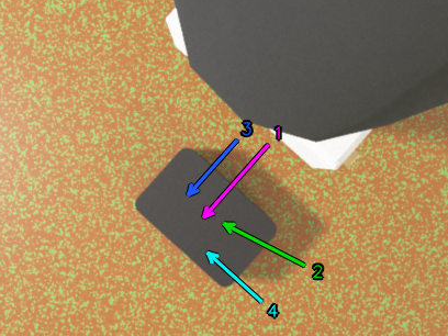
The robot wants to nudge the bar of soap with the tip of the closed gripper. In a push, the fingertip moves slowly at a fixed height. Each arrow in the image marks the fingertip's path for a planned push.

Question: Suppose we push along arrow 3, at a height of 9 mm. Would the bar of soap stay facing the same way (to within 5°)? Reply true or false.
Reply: false
